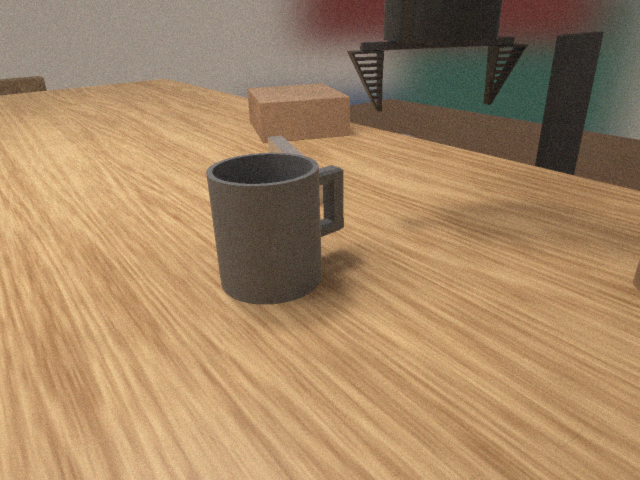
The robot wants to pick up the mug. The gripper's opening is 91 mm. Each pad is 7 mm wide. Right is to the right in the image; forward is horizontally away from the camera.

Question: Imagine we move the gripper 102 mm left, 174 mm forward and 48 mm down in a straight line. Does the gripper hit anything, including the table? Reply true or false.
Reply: false
